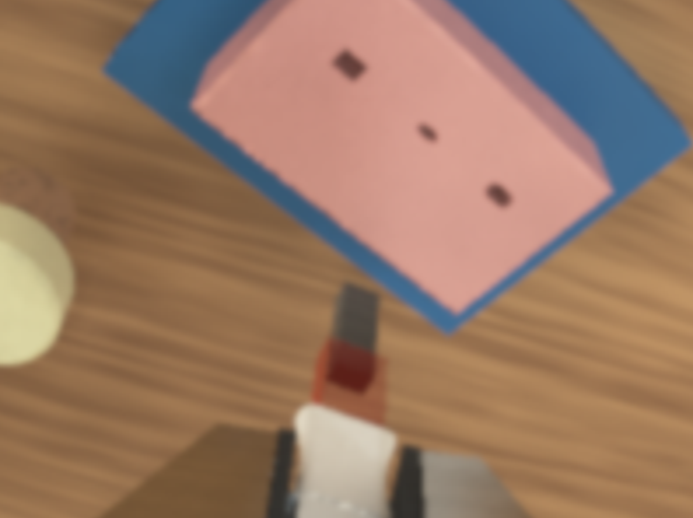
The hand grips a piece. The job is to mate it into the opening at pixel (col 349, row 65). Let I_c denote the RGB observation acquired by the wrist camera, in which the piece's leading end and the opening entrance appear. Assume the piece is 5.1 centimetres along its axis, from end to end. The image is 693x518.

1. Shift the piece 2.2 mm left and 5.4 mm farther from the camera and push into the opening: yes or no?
No. That move goes the wrong way. Turn the piece 18° clockwise, as seen from its tail end. Move the piece 2.2 mm left and 5.4 mm closer to the camera. Then push it straight in.
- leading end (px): (357, 296)
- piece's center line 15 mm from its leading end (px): (348, 397)
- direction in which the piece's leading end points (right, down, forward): [0.00, -0.59, 0.81]
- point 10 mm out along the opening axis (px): (347, 97)
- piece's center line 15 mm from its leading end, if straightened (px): (354, 400)
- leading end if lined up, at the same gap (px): (336, 250)
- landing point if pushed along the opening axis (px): (363, 102)
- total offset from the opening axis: 5.9 mm
